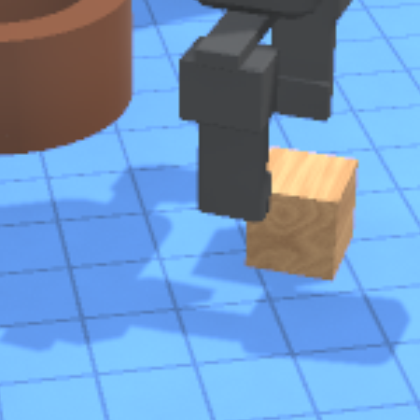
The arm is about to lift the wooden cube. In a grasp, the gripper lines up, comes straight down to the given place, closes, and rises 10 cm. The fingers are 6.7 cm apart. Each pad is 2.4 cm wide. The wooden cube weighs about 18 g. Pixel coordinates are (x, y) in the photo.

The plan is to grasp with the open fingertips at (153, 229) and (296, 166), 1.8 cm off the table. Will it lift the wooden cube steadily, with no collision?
No
